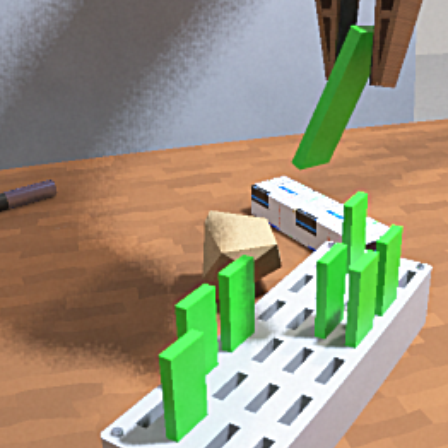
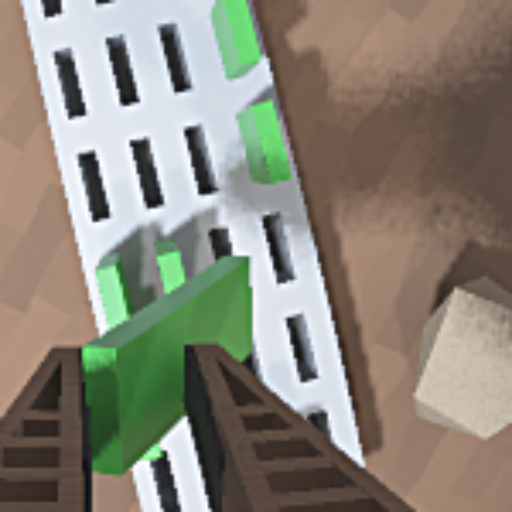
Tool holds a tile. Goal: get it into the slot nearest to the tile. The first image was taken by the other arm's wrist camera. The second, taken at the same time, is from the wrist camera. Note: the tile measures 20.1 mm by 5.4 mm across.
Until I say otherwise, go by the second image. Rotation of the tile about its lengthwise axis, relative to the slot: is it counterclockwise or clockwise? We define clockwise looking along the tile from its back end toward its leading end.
clockwise
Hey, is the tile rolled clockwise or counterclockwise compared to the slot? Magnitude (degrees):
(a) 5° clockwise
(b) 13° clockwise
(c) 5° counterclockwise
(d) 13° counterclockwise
b
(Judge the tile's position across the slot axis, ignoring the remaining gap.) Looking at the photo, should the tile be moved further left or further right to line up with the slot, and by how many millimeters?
Further right, 4.1 mm
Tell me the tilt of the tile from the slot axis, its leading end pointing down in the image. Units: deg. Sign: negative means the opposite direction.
-7
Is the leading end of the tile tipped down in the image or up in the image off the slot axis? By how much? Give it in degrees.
up, 7°
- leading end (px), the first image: (310, 163)
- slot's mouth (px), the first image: (300, 318)
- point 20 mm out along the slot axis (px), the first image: (300, 282)
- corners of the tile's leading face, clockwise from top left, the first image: (291, 163), (320, 156), (328, 163), (299, 170)
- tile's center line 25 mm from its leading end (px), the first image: (332, 114)
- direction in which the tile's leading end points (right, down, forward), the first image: [-0.27, 0.76, 0.59]
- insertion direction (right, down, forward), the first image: [0.07, 0.91, 0.40]
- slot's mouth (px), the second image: (225, 262)
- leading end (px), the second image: (239, 303)
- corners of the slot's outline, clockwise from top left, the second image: (207, 230), (227, 225), (243, 294), (223, 299)
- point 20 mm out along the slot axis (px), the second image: (232, 269)
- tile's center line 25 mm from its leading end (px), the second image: (197, 337)
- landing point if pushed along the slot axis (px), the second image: (211, 265)
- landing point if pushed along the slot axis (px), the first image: (307, 320)
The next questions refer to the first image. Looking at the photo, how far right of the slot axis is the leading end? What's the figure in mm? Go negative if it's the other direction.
3.7
